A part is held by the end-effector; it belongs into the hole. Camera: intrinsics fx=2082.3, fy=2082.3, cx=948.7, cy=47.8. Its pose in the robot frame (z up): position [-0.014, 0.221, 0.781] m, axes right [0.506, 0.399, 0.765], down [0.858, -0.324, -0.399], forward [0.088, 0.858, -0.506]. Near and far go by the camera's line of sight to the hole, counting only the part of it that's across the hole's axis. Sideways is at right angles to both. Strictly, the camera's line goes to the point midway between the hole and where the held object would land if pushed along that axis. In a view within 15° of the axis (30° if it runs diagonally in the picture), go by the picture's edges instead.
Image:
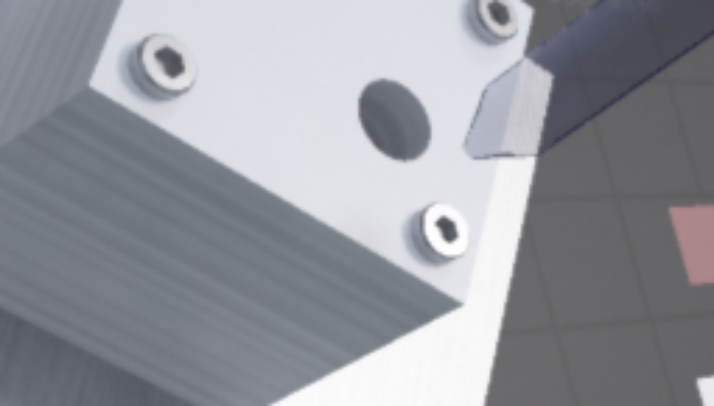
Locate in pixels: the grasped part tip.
(472, 149)
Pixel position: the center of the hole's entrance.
(395, 120)
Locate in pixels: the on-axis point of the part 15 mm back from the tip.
(564, 83)
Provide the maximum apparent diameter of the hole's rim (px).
90
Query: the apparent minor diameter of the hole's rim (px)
64
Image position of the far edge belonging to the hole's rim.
(422, 104)
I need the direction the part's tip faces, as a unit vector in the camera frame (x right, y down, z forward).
[-0.70, 0.44, 0.56]
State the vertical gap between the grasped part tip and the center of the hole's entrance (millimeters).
15.2
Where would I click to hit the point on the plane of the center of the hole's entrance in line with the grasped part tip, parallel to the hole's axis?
(374, 205)
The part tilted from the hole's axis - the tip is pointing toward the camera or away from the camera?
away
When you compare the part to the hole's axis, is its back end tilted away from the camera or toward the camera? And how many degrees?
4° toward
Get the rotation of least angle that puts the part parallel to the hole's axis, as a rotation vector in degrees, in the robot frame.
[-4, 4, 0]
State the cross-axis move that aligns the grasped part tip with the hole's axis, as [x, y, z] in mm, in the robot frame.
[-6.5, 8.8, 0.0]
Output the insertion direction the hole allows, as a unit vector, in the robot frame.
[0.00, 0.00, -1.00]
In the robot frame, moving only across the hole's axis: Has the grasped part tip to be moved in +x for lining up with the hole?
no
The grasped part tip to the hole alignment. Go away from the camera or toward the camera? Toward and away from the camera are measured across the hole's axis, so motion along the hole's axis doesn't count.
away
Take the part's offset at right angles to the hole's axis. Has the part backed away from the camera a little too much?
No
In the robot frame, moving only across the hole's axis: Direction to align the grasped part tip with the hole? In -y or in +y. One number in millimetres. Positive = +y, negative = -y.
8.8
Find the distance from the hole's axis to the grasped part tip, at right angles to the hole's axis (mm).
10.9
